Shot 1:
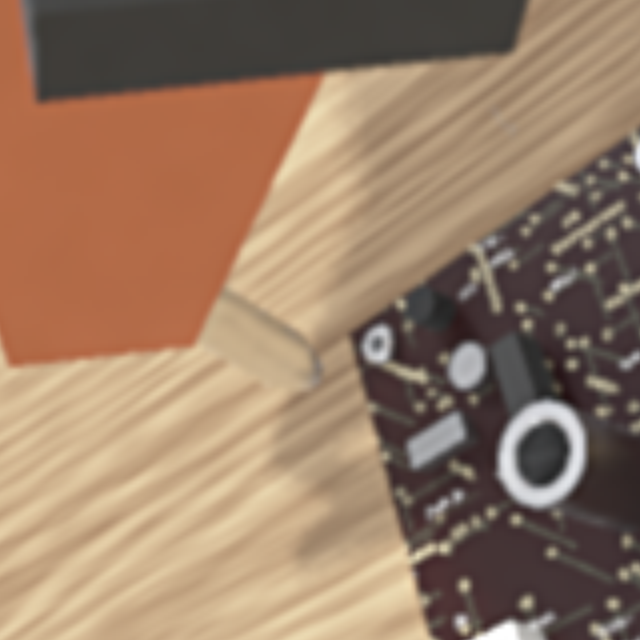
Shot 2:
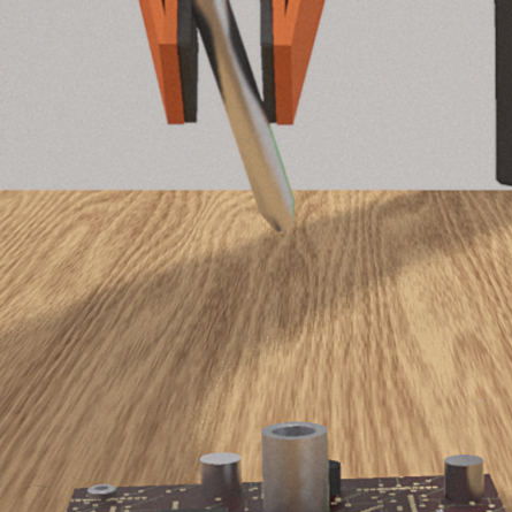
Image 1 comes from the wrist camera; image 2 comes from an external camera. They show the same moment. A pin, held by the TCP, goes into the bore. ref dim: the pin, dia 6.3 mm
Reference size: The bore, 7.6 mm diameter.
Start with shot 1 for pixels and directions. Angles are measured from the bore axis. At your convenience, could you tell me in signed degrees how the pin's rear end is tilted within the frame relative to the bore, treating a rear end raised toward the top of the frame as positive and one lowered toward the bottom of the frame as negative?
+12°
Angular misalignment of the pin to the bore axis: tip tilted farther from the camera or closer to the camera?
closer
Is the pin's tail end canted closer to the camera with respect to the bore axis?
no
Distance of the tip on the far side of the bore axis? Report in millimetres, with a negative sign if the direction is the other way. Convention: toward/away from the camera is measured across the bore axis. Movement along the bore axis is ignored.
0.4
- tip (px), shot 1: (312, 376)
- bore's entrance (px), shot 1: (541, 453)
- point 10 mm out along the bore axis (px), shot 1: (481, 434)
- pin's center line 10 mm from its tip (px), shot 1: (235, 329)
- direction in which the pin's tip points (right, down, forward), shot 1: [0.78, 0.49, 0.38]
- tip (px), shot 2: (284, 228)
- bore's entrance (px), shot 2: (294, 430)
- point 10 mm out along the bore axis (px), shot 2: (292, 374)
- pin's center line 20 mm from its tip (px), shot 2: (246, 112)
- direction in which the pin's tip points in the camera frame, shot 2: [0.26, 0.91, 0.31]
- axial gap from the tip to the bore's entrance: 35.2 mm
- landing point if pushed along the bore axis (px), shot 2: (290, 430)
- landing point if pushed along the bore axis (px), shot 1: (539, 448)
